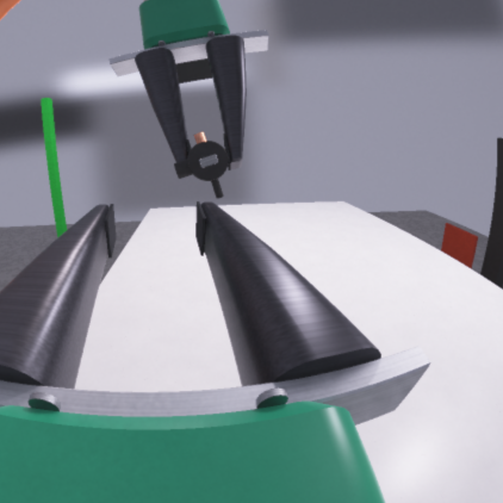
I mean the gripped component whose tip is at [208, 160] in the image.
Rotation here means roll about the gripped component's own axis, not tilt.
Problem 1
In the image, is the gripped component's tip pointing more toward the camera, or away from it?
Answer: Toward
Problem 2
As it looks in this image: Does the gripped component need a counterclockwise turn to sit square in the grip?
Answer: No
